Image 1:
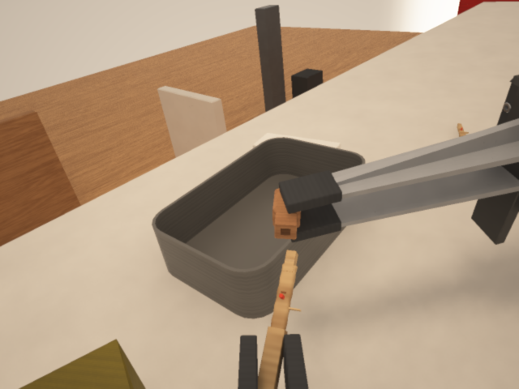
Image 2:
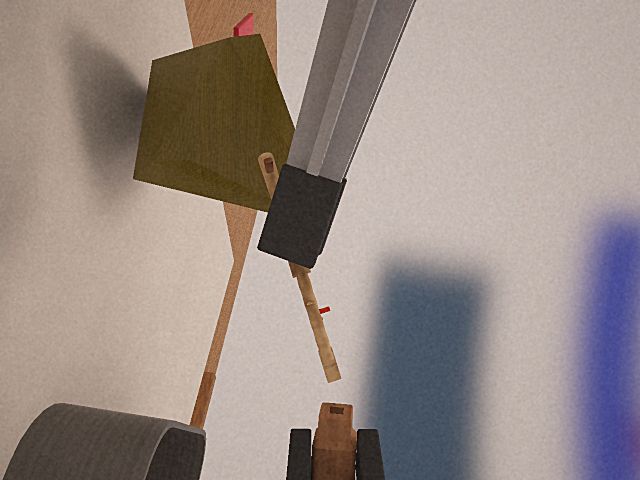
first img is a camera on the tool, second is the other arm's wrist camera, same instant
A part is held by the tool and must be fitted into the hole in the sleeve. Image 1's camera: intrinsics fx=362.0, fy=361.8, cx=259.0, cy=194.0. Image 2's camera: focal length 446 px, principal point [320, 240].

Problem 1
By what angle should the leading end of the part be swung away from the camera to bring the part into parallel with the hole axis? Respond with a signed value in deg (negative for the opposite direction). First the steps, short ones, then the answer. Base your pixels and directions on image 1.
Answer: If it were straight, the part would be seen about 50° from end-on
It's seen about 71° from end-on
Its rear end leans 71 - 50 = 21° away from the camera, so its leading end points towards the camera
So: 21
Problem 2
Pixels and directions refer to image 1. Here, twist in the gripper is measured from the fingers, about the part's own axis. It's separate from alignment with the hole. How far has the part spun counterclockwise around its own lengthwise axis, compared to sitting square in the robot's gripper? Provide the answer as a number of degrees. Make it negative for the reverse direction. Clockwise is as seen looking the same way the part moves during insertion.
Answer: 16
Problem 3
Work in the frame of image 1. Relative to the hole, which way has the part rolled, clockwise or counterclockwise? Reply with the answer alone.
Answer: Counterclockwise
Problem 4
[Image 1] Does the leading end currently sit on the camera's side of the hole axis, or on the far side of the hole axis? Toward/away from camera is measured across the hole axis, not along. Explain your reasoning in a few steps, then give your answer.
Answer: Image 1: leading end at [292, 252], hole at [285, 232]
Image 2: leading end at [334, 379], hole at [336, 410]
Let g be the gap along the axis, d the offset away from image 1's camera, and s the offset to the right in image 1
s ≈ 3.5 mm
In image 1 it looks 8.3 mm out along the axis: 0.73 g + 0.68 d - 0.01 s = 8.3
In image 2 it looks -1.0 mm across the axis (right is positive): -1.0 d - 0.07 s = -1.0
Solving: g = 10.7 mm, d = 0.8 mm
So: Far side
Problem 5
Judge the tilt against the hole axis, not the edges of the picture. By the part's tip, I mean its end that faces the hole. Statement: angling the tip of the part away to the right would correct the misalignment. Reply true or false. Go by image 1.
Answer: false
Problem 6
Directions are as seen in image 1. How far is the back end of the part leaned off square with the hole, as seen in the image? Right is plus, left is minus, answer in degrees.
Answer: -8°
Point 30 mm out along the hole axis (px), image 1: [281, 289]
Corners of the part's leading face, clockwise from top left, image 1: [286, 249], [296, 251], [298, 254], [288, 253]
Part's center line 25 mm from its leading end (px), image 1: [281, 312]
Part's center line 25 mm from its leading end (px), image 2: [308, 296]
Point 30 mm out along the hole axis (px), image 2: [340, 311]
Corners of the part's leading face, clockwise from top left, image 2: [327, 380], [340, 376], [341, 378], [328, 383]
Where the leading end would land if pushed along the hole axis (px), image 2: [332, 415]
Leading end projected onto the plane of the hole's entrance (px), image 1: [293, 233]
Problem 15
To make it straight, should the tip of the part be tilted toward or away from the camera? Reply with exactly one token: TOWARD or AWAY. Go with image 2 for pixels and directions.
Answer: AWAY
